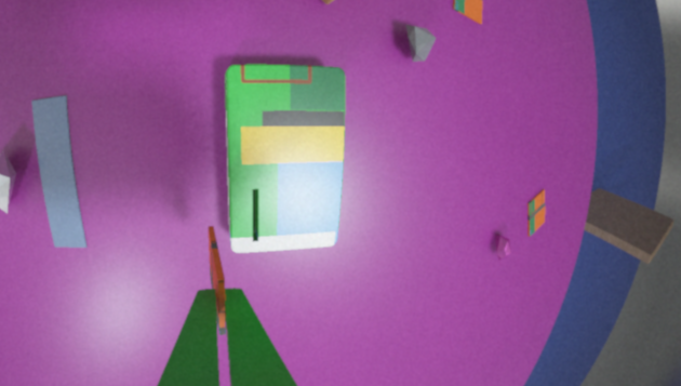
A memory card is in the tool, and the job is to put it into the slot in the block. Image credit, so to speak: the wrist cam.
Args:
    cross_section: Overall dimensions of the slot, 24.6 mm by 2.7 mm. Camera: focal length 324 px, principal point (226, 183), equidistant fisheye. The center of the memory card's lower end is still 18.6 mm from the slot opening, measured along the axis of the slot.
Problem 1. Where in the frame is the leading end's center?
(211, 253)
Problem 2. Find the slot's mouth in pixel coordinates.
(255, 216)
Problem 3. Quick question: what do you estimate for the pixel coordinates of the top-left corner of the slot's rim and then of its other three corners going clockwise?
(252, 189), (258, 188), (258, 241), (252, 241)
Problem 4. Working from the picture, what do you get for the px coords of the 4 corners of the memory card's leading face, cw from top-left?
(207, 226), (213, 225), (215, 277), (210, 277)
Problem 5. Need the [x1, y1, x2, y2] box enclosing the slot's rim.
[252, 188, 258, 241]
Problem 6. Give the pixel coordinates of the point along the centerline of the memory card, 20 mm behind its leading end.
(217, 285)
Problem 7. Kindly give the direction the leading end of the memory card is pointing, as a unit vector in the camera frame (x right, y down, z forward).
[-0.14, -0.36, 0.92]
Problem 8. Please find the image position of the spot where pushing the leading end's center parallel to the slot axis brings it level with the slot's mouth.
(211, 233)
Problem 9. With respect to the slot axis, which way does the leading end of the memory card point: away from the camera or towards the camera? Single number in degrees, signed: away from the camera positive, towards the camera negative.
-7.0
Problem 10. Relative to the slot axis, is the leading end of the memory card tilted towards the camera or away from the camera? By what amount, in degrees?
7.0° towards
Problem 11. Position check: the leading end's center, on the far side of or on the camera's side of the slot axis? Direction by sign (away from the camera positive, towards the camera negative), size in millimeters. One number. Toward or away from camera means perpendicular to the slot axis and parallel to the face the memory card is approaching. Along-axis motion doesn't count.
4.4
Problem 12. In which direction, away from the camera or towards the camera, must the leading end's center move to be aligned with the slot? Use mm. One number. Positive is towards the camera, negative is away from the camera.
4.4
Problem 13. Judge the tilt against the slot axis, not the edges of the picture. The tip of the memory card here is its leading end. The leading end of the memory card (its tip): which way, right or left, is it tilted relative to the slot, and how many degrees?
Left, 4.0°
